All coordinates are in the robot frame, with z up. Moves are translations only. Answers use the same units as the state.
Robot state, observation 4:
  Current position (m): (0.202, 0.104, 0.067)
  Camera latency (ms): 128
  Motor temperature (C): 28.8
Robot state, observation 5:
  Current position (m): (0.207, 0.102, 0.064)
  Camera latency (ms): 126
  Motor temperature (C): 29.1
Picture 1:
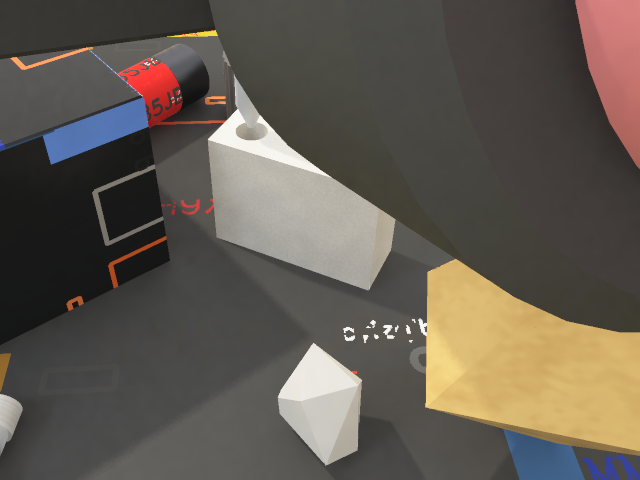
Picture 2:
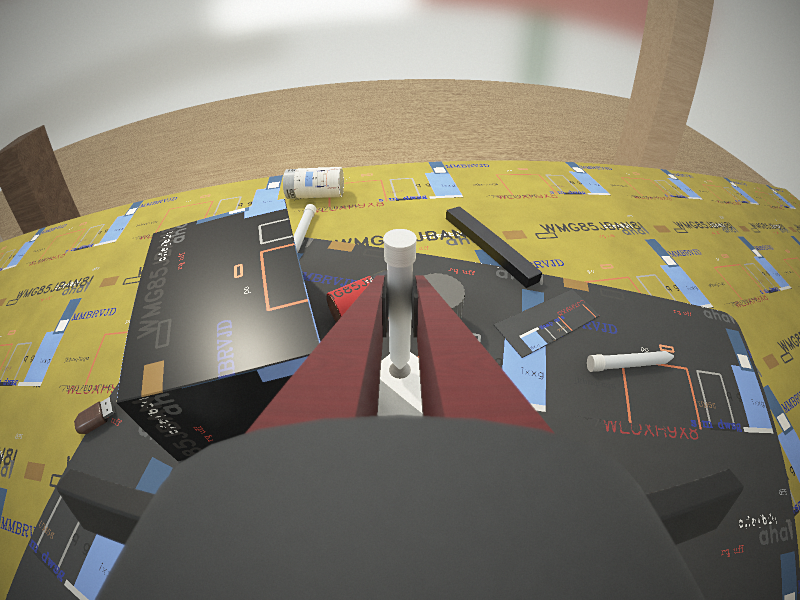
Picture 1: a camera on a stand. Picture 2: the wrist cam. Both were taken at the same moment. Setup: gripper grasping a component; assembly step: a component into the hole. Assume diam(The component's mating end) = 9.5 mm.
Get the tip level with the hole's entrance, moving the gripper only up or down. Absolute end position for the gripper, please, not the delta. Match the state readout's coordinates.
(0.207, 0.102, 0.062)
